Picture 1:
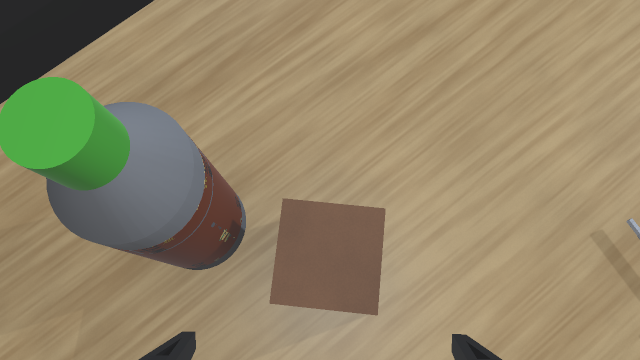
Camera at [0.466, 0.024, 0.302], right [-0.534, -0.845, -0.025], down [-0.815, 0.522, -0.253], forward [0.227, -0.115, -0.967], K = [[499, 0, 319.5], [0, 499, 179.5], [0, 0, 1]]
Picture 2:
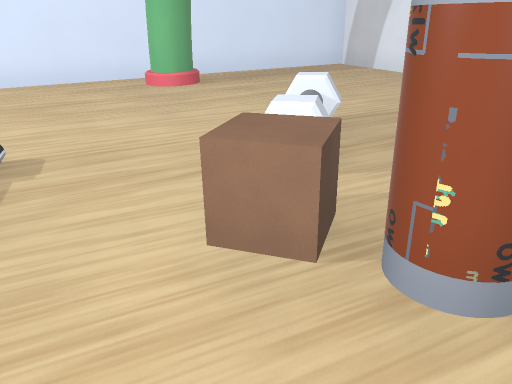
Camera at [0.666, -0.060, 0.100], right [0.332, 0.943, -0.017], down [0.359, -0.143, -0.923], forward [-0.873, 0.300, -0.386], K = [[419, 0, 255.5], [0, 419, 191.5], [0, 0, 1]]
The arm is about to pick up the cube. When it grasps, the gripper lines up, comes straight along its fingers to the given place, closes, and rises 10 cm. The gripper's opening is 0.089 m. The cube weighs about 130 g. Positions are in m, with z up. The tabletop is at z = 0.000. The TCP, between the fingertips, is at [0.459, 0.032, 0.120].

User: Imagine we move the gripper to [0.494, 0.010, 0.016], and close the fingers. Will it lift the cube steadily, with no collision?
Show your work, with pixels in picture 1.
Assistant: Open fingertips: [249, 253] and [405, 254]
Their height above the table: 0.016 m
Way in: clear.
The fingers overlap it by 0.042 m from their tips.
Width at the pads: 0.055 m
Once gripped, the pads press on it about 5° from head-on.
Weight: about 130 g
Center of mass: [329, 260]
The pads can hold that.
Answer: Yes
